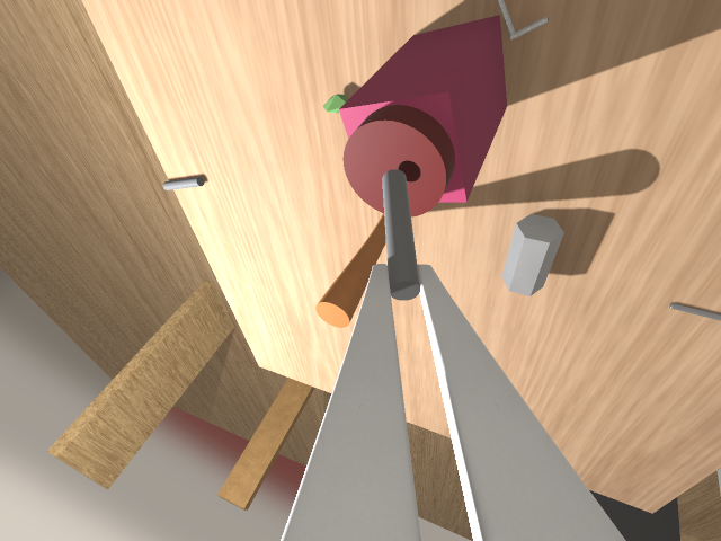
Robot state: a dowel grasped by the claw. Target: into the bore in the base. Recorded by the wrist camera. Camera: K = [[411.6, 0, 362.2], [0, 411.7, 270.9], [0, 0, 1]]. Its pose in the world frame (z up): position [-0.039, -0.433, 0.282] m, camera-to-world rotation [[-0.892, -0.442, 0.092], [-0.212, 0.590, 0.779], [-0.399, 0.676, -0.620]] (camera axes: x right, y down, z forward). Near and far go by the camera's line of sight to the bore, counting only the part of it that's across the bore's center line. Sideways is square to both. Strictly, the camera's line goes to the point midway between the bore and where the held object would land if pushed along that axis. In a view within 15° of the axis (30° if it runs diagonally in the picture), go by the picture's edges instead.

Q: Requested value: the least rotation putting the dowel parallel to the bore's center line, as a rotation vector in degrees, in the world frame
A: [-4, 23, 0]

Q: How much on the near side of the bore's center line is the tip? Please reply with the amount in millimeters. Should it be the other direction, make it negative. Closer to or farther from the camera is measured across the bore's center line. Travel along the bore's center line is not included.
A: 3

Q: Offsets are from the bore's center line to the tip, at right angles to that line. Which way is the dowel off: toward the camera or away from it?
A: Toward the camera, 3 mm.

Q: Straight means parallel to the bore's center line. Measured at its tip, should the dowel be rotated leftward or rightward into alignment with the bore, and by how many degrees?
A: Rightward, 22°

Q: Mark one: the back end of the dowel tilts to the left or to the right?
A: right

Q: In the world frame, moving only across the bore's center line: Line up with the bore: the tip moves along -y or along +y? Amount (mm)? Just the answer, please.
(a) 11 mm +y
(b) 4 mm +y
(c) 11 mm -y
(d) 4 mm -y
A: b

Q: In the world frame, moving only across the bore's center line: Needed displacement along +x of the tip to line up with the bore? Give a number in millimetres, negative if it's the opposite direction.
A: -3

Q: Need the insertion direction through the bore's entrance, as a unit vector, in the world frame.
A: [0.00, 0.00, -1.00]

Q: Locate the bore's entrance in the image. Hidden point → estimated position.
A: (409, 171)

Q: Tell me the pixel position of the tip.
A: (394, 179)

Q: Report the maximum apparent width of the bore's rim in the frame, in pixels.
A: 24 px

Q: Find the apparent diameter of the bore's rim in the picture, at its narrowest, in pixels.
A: 20 px

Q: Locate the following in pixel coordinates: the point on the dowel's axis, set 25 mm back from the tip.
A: (397, 218)

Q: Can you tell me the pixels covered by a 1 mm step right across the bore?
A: 2.2

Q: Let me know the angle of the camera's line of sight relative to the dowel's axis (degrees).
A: 36 degrees

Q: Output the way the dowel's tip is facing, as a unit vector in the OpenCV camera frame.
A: [-0.01, -0.75, 0.66]

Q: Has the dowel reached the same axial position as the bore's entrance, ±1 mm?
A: No

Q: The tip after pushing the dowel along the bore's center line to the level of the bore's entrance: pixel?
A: (405, 162)
